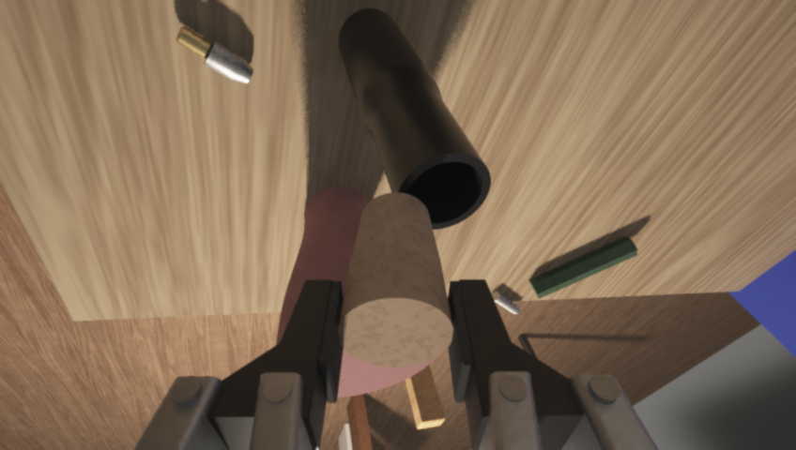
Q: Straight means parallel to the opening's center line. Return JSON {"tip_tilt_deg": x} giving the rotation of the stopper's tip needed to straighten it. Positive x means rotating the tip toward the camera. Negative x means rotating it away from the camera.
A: {"tip_tilt_deg": 10}
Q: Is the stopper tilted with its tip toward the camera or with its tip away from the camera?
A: It's tilted 10° with its tip away from the camera.
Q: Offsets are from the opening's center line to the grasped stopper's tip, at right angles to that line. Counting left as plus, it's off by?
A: 16.4 mm
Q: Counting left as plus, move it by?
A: -16.4 mm
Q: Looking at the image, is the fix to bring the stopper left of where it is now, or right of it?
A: The fix is to bring it right.
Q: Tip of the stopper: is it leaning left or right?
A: Right.
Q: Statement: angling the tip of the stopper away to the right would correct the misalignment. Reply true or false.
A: false
